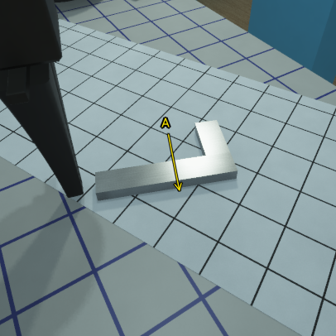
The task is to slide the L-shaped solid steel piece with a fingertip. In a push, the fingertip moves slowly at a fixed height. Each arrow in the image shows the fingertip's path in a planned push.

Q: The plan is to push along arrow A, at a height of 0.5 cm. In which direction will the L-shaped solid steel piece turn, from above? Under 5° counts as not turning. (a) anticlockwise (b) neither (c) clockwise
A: a
